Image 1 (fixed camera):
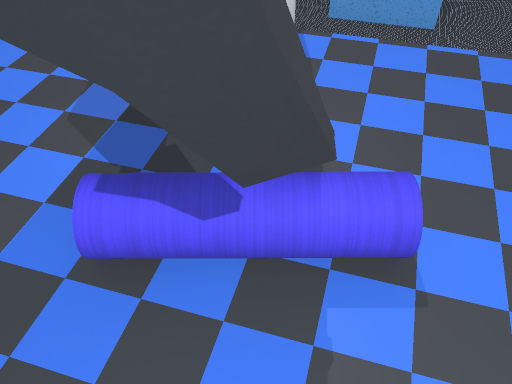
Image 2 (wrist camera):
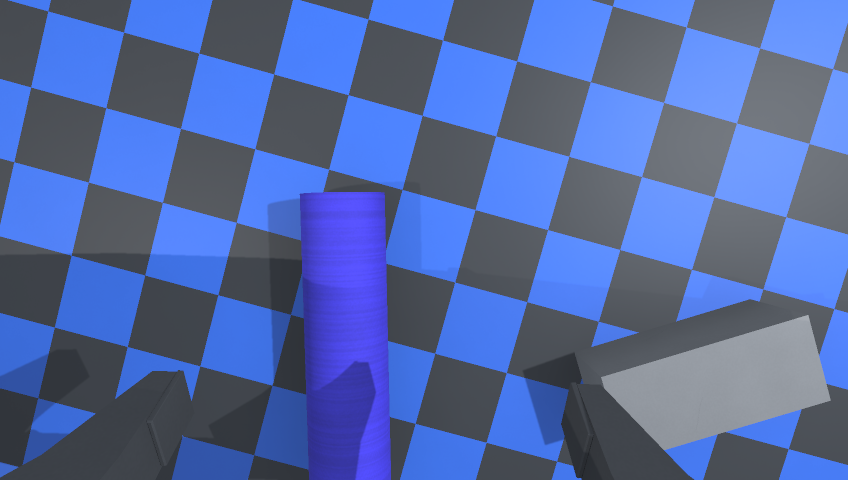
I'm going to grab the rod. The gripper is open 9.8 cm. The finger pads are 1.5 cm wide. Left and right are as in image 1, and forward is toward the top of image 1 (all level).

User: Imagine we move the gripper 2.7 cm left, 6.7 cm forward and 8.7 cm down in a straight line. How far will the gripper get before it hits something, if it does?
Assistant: About 10.3 cm
